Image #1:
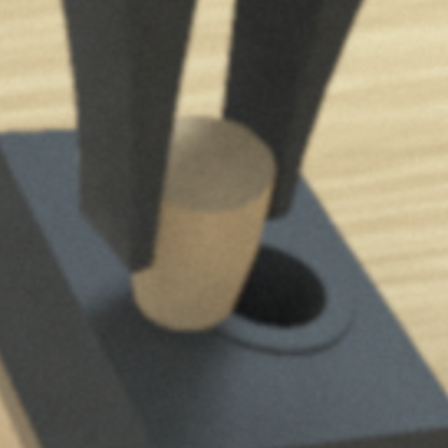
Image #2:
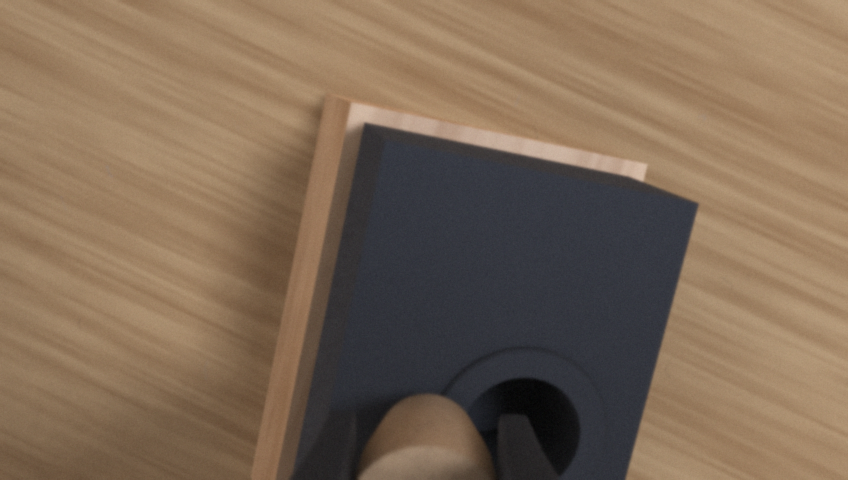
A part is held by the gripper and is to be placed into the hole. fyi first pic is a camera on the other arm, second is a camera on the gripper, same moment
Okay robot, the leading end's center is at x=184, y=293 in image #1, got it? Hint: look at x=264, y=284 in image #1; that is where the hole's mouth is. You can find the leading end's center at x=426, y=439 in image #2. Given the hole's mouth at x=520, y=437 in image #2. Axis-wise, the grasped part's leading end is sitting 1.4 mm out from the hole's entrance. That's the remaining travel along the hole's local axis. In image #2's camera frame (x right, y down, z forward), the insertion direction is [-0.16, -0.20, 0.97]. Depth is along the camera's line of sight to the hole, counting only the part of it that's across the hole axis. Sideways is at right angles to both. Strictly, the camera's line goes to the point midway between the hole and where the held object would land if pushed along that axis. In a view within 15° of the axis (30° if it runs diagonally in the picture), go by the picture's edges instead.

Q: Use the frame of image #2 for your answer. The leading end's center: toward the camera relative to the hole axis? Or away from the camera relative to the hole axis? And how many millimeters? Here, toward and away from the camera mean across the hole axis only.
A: toward, 7.9 mm

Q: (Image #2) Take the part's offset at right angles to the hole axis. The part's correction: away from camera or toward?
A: Away from the camera.

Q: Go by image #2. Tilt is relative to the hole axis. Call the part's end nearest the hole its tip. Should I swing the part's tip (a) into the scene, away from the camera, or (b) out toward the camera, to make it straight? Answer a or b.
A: b

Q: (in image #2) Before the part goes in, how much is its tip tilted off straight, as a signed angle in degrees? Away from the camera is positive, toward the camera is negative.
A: +5°

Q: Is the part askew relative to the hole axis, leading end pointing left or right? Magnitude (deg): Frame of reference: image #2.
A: right, 9°

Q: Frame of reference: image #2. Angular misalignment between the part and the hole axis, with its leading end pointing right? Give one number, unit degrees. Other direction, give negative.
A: 9
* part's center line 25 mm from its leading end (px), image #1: x=201, y=169
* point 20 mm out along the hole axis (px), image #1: x=301, y=183
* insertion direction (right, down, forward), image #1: [-0.23, 0.75, 0.61]
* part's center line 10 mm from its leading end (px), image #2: x=426, y=467
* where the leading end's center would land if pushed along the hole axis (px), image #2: x=425, y=436
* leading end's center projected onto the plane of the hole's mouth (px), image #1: x=181, y=301
